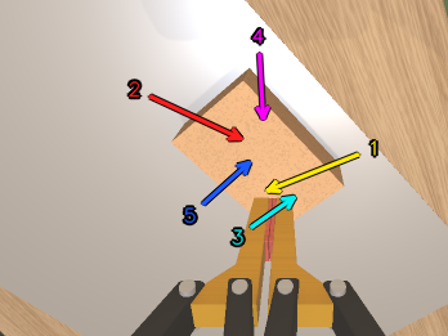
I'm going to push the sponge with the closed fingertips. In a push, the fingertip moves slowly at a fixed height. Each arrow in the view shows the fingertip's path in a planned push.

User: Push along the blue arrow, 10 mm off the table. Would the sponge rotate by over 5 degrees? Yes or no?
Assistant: No
